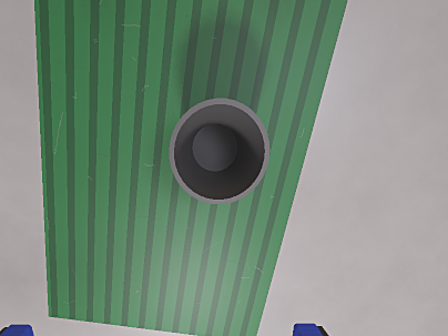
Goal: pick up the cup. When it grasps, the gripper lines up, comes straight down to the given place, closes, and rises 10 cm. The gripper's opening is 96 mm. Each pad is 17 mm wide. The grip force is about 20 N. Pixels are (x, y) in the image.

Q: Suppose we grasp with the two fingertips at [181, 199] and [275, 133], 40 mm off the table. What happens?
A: It's held firmly, and lifts cleanly.
